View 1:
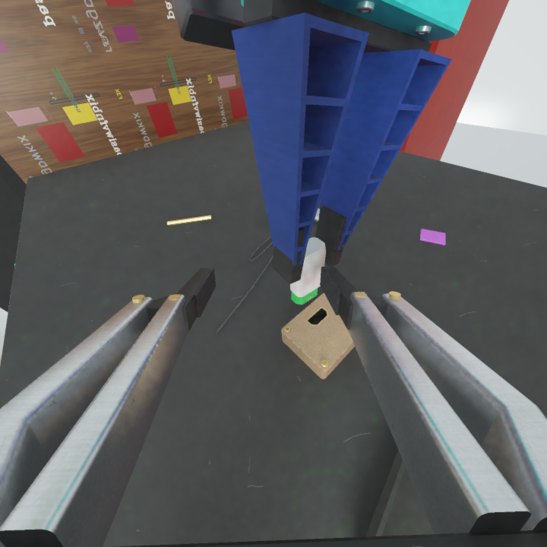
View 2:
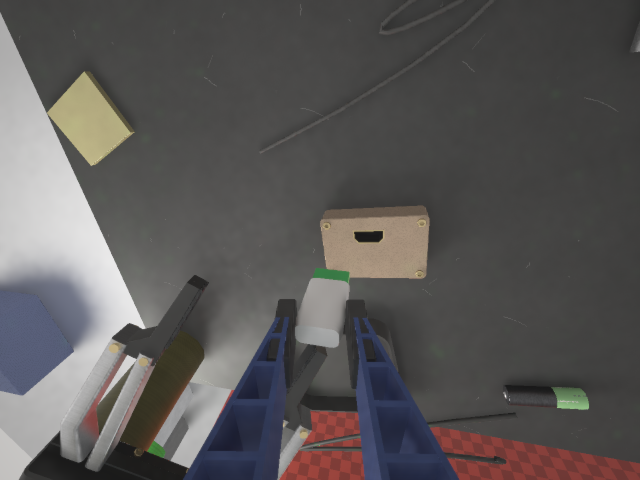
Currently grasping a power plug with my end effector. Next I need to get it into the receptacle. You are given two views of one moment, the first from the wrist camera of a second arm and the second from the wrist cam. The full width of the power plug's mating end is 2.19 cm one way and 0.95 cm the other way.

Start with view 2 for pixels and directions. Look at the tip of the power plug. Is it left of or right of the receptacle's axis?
Left
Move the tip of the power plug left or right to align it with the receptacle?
Right
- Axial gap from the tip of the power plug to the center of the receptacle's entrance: 52.8 mm
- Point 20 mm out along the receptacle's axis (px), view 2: (367, 249)
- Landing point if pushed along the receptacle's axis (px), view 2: (342, 237)
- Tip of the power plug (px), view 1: (305, 296)
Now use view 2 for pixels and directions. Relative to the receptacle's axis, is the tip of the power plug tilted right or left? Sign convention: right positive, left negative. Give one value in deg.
0.0
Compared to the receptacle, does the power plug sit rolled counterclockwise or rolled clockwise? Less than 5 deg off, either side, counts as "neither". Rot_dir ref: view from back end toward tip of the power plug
Clockwise
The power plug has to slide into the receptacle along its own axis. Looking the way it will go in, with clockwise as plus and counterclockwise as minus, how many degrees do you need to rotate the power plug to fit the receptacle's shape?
-7.2°
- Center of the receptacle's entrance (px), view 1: (318, 317)
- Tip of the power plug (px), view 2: (332, 275)
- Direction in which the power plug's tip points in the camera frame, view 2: [0.20, -0.47, 0.86]
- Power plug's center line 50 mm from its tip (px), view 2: (317, 334)
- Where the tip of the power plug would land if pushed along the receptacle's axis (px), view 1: (304, 329)
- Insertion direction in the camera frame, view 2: [0.20, -0.47, 0.86]
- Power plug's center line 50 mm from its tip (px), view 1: (308, 249)
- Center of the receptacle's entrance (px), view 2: (368, 236)
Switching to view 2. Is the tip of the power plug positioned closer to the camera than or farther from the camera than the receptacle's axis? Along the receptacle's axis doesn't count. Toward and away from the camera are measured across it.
Farther
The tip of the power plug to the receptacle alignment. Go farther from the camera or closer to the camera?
Closer
